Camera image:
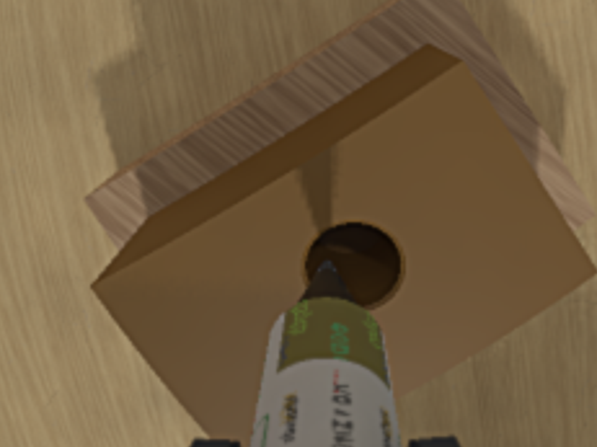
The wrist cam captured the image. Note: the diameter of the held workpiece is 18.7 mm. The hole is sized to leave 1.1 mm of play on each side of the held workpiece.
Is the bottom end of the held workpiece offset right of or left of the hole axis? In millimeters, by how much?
left, 6 mm
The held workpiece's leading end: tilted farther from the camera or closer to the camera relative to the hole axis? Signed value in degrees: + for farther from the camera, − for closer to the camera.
0
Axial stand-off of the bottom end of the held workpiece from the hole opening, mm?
4 mm
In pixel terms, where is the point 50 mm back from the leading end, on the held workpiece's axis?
[326, 379]
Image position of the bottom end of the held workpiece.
[327, 264]
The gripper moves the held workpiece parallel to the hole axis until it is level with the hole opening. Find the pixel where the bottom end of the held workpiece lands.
[327, 258]
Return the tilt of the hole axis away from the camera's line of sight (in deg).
22 degrees
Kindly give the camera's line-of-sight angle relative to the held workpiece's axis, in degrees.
21 degrees
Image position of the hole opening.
[353, 267]
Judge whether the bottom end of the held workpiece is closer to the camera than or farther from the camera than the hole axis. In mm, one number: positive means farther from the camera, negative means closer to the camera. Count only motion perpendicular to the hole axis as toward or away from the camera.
-2
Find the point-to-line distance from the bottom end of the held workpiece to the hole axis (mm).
6 mm
